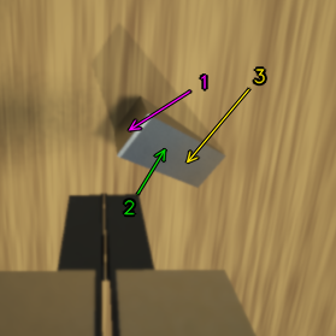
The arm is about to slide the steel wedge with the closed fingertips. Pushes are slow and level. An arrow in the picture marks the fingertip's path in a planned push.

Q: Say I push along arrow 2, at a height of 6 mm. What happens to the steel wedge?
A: It slides, and turns counterclockwise by about 30° (seen from above).
